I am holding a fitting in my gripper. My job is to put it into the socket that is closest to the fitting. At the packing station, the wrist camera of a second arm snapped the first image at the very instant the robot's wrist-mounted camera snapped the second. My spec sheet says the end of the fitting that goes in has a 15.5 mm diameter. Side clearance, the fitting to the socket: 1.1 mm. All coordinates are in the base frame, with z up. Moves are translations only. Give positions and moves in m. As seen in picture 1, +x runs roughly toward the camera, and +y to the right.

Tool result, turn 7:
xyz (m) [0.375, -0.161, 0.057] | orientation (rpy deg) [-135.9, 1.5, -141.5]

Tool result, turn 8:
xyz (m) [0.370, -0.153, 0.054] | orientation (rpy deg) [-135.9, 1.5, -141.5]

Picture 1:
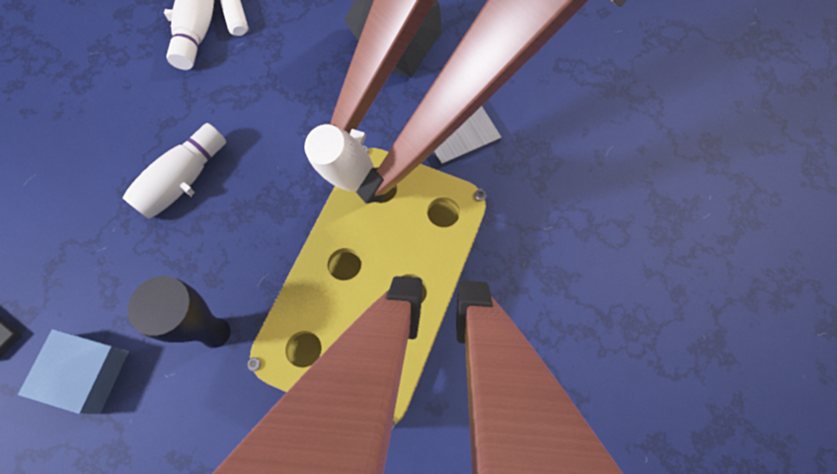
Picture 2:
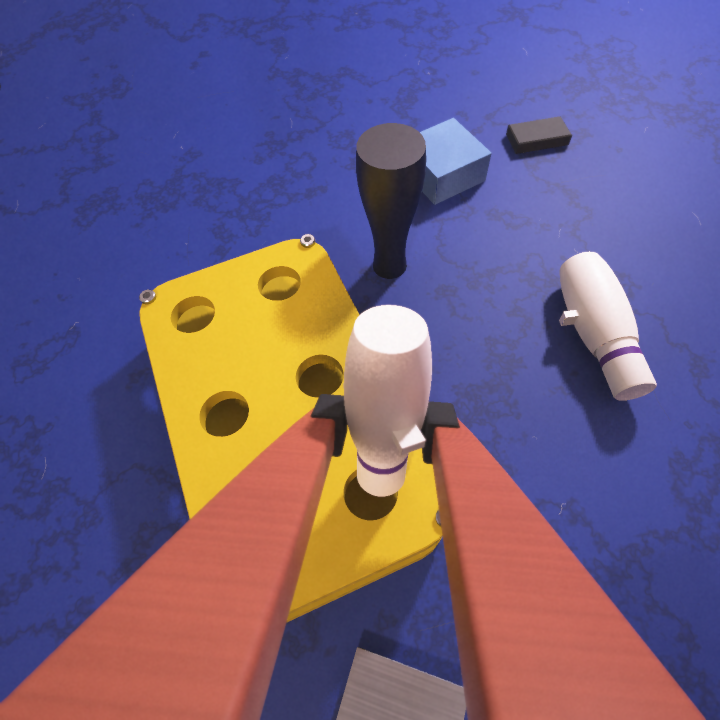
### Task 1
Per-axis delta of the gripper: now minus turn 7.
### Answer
[-0.005, 0.008, -0.003]
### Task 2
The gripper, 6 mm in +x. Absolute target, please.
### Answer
[0.376, -0.153, 0.054]
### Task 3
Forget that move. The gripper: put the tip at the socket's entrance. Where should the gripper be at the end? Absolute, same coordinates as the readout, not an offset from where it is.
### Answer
[0.370, -0.148, 0.050]
